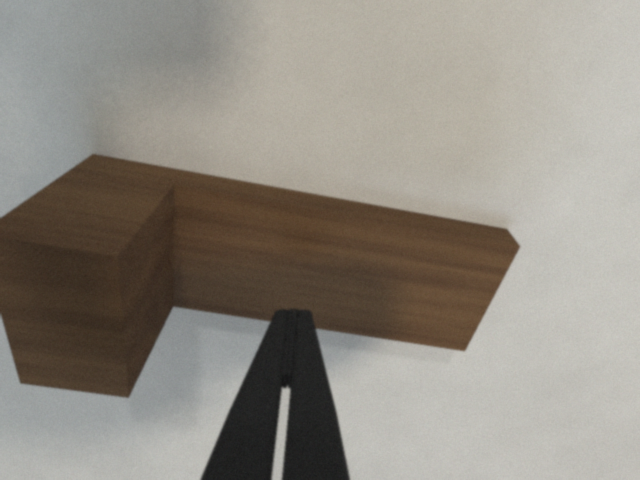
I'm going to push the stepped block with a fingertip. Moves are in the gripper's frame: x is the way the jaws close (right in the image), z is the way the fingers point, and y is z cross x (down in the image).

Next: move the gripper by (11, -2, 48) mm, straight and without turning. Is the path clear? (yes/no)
no

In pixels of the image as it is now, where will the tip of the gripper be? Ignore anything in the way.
(329, 228)

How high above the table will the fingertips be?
-14 mm

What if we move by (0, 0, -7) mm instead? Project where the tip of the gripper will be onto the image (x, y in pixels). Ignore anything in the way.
(291, 332)

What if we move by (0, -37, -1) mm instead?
(287, 205)

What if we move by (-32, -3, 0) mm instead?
(186, 306)

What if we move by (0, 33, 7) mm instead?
(298, 373)

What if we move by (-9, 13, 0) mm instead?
(268, 345)

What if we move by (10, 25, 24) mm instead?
(326, 323)
